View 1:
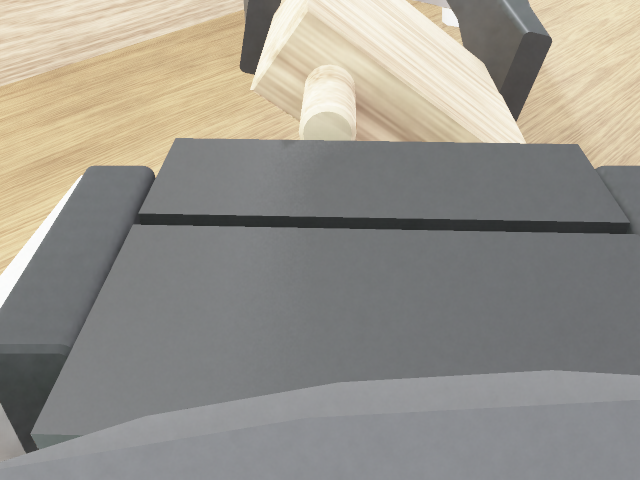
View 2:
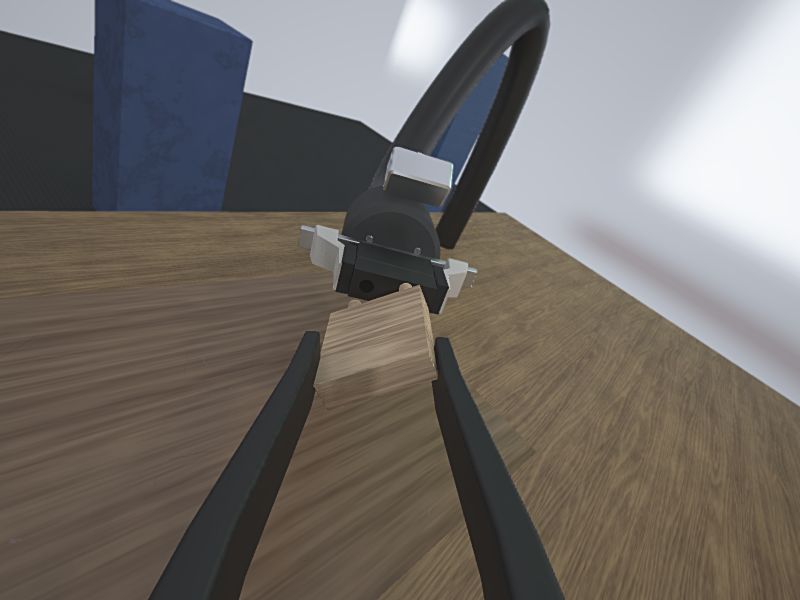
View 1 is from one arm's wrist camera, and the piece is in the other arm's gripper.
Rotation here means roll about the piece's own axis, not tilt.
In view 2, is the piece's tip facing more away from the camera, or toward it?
away

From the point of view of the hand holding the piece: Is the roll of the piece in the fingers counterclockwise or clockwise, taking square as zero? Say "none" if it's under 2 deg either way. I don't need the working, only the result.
counterclockwise
